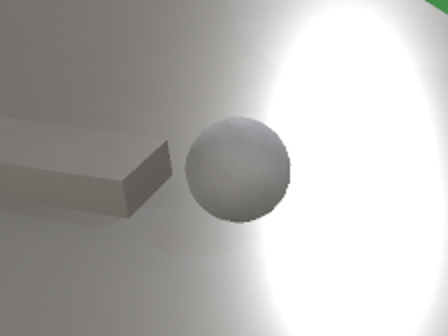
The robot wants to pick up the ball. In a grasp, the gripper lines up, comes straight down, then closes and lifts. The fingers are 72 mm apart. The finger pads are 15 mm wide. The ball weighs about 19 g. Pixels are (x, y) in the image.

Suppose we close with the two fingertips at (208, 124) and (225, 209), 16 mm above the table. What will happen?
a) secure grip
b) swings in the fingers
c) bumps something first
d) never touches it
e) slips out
a
